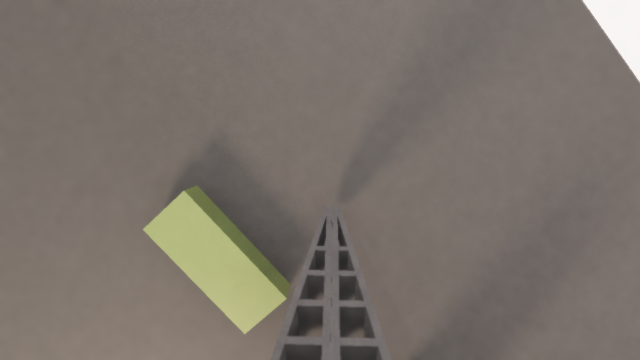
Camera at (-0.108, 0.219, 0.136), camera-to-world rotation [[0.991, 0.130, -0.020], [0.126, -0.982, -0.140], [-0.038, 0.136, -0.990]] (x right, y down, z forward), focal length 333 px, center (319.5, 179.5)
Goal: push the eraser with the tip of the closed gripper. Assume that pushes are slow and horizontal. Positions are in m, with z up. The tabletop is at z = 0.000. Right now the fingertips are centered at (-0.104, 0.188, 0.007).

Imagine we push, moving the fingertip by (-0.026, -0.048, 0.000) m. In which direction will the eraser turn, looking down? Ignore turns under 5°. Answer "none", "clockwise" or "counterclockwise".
clockwise
